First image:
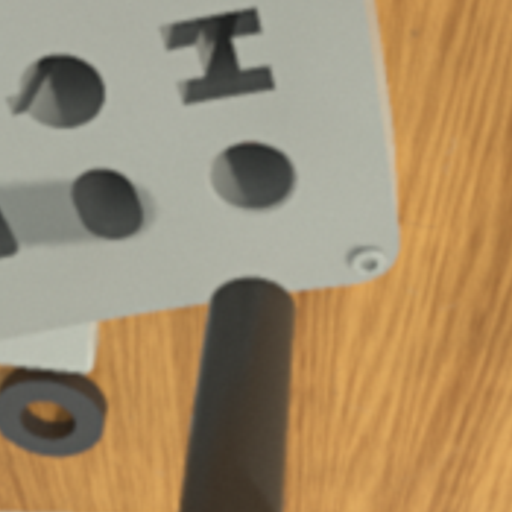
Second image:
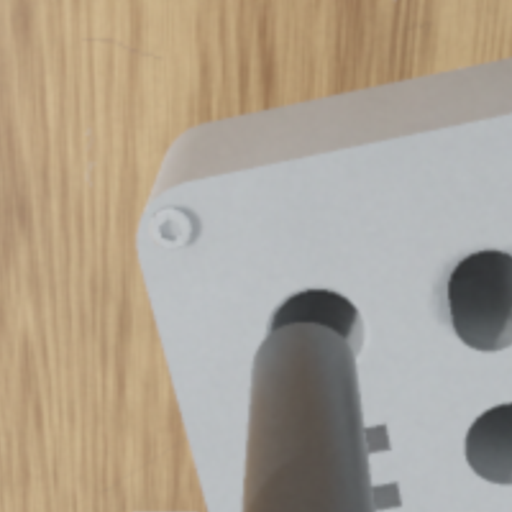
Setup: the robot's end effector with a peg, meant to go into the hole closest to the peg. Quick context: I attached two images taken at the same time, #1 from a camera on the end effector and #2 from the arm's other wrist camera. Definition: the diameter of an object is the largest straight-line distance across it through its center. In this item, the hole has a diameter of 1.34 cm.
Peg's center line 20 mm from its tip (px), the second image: [306, 446]
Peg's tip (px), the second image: [304, 371]
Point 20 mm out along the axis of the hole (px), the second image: [321, 393]
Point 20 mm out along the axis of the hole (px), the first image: [239, 253]
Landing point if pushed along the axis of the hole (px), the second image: [302, 297]
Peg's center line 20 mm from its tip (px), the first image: [240, 411]
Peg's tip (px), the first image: [252, 309]
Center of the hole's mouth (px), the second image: [317, 335]
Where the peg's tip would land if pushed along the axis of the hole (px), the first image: [265, 206]
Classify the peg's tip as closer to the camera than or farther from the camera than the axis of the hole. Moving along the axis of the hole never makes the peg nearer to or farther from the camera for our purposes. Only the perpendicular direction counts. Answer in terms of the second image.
Closer
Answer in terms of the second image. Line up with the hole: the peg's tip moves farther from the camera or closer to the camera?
Farther
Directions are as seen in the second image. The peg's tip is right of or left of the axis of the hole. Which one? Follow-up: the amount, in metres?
0.0019 m left
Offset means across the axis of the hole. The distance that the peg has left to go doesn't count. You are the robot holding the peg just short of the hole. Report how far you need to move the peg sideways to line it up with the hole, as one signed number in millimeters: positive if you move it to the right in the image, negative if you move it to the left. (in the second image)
+1.9 mm
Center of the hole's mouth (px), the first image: [251, 178]
